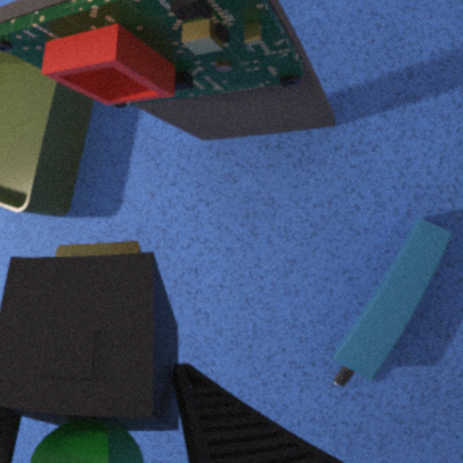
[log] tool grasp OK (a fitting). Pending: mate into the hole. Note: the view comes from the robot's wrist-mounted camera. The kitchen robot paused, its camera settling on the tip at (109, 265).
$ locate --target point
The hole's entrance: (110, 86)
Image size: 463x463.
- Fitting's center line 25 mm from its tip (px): (104, 345)
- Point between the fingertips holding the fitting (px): (103, 367)
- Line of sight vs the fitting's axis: 65 degrees
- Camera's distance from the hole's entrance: 15.2 cm
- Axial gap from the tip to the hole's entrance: 61.6 mm
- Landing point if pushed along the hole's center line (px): (125, 70)
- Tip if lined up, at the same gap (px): (94, 259)
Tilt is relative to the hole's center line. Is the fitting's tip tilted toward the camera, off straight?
No.
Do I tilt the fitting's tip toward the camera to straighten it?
Yes.
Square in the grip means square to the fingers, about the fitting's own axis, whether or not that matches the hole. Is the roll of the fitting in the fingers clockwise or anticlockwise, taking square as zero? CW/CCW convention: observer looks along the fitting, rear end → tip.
Anticlockwise
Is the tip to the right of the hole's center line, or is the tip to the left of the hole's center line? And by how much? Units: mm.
4.9 mm right
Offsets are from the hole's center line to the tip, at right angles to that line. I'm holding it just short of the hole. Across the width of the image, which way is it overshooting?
To the right.
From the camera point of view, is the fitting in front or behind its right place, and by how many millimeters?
In front, 16.9 mm
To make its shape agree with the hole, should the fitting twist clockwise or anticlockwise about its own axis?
Anticlockwise
